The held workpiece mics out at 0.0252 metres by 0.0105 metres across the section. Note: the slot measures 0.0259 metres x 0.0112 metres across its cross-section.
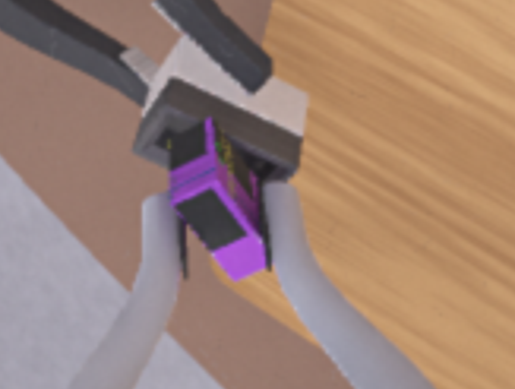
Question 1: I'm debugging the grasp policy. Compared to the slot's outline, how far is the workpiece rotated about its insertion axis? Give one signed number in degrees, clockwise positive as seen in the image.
33°

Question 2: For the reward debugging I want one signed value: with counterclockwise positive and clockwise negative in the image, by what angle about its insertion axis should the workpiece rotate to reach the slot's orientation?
33°

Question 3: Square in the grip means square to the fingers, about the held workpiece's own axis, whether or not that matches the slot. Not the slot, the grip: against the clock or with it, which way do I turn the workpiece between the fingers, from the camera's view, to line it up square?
with

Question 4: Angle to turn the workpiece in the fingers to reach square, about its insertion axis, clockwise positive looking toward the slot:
+26°

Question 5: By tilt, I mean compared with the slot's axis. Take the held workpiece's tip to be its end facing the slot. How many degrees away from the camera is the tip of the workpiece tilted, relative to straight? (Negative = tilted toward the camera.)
13°

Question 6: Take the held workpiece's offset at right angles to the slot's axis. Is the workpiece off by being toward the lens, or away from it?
Toward the lens, 2.9 mm.

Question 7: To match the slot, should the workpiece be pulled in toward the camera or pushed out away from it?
Pushed out

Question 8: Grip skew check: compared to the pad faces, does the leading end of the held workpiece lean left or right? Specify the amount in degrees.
0°

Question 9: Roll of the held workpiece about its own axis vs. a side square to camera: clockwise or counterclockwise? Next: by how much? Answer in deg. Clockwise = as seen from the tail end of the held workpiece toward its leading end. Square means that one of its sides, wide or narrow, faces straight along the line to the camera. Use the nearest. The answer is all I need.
26° counterclockwise

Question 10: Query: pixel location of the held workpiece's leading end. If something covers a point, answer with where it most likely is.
(219, 167)

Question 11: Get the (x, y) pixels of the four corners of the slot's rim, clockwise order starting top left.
(171, 122), (277, 171), (253, 197), (151, 151)

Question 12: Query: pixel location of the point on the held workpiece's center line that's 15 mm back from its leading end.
(224, 212)

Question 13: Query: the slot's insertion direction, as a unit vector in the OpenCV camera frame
[0.15, -0.70, 0.70]

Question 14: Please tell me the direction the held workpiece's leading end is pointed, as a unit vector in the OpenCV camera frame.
[-0.07, -0.55, 0.83]

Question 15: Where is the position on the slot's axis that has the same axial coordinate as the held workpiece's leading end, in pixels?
(211, 174)

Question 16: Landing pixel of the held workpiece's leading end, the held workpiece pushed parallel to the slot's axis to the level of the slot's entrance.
(222, 154)
